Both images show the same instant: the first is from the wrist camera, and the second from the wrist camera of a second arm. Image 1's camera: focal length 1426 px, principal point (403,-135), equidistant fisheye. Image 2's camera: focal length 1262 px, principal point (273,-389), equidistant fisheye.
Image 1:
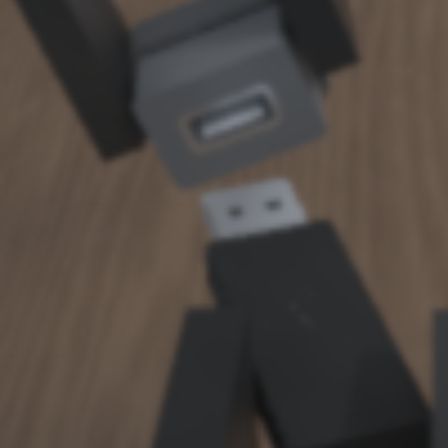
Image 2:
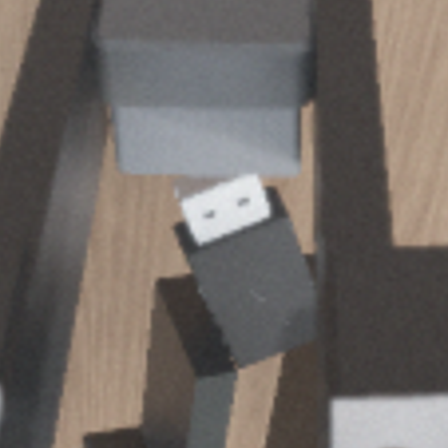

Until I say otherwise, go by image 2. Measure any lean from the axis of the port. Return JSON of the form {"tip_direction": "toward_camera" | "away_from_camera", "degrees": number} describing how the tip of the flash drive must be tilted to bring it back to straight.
{"tip_direction": "away_from_camera", "degrees": 7}

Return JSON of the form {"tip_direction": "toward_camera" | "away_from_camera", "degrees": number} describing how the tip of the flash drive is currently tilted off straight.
{"tip_direction": "toward_camera", "degrees": 7}

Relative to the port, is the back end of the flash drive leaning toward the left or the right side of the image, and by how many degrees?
Toward the right side, 11 degrees

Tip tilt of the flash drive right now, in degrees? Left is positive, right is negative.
+11°

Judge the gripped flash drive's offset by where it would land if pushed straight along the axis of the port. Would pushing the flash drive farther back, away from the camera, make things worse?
Yes
